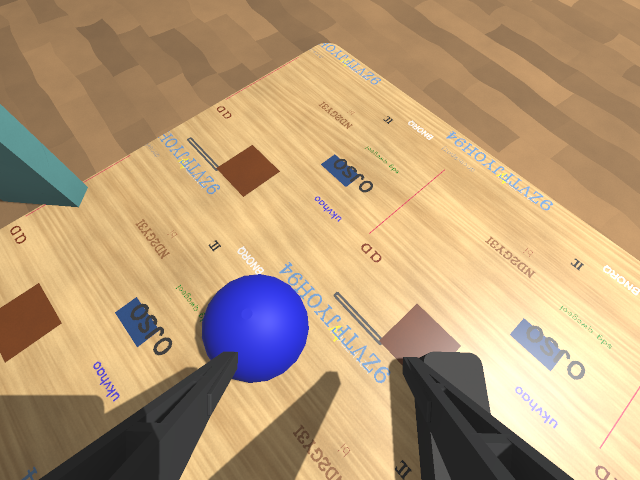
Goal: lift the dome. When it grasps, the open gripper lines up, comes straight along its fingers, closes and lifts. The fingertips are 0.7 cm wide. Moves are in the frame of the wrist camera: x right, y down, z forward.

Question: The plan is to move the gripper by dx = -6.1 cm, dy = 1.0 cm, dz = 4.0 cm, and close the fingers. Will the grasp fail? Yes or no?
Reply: Yes
